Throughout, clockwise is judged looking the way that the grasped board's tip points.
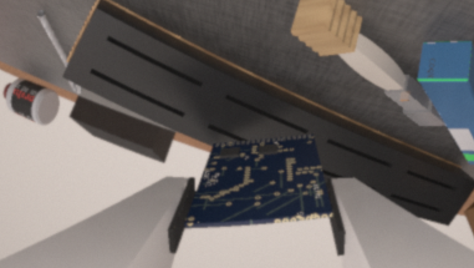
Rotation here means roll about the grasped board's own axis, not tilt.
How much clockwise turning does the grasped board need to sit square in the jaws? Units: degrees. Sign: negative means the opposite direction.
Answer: 6

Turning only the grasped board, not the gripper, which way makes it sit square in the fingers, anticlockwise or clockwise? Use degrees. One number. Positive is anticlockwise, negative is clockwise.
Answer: -6
